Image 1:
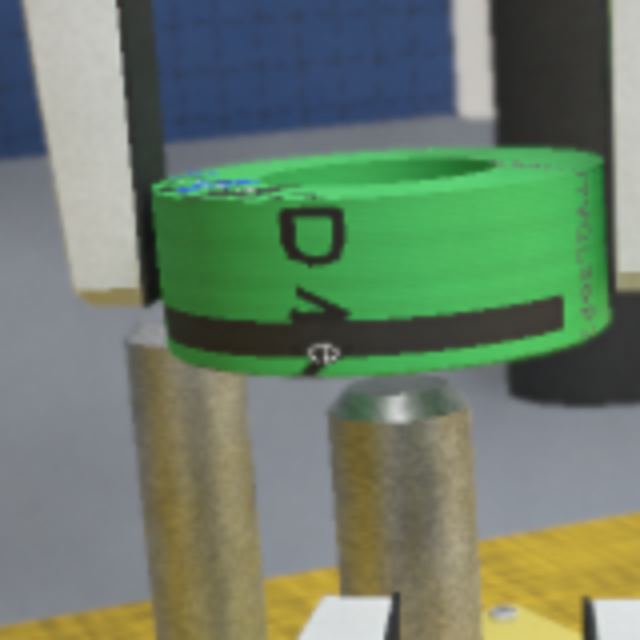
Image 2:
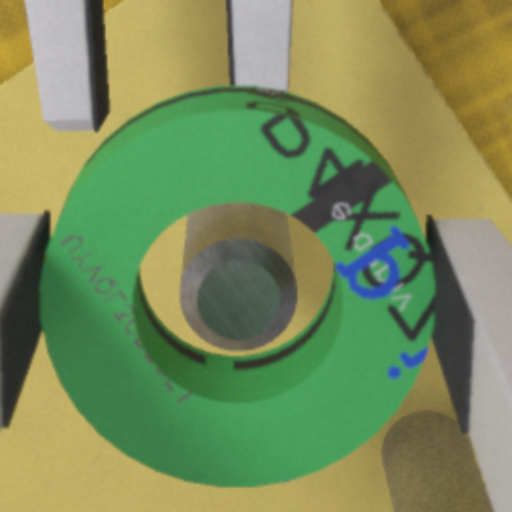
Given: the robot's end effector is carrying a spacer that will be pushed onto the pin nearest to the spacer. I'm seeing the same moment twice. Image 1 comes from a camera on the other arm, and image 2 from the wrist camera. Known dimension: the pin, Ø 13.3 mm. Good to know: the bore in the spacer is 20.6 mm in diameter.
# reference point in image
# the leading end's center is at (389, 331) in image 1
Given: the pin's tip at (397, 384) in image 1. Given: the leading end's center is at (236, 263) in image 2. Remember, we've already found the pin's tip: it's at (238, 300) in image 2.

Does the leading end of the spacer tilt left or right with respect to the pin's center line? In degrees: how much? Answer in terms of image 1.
0 deg
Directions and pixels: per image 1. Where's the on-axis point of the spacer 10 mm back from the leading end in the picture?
(381, 217)
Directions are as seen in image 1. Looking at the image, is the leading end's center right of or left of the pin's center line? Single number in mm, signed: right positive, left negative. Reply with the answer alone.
-0.4
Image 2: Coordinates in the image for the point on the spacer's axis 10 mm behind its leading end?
(237, 292)
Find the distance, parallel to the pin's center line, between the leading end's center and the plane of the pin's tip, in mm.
6.1 mm
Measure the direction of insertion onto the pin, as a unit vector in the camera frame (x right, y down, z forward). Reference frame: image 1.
[0.05, 0.96, 0.29]
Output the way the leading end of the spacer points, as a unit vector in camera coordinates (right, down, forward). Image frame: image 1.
[0.06, 0.96, 0.29]
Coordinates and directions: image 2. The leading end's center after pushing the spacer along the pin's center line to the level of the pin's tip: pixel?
(236, 248)
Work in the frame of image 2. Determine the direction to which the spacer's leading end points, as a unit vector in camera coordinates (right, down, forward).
[-0.01, -0.22, 0.97]
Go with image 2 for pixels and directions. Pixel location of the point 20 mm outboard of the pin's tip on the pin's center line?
(239, 362)
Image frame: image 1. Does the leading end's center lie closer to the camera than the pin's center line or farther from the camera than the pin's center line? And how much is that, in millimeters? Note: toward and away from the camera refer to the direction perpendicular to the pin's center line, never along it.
Closer, 6.1 mm
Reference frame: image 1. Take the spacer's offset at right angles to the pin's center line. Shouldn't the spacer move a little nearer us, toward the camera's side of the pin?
No
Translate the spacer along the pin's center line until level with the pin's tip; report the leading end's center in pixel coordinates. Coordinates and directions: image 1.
(394, 398)
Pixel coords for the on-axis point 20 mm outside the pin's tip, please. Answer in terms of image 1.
(383, 164)
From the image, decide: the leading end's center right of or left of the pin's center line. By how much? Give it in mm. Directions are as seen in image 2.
Left, 0.2 mm
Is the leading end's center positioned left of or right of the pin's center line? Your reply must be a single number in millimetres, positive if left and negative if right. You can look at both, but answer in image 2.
+0.2
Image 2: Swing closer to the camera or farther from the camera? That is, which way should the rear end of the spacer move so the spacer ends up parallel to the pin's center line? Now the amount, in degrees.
0 deg
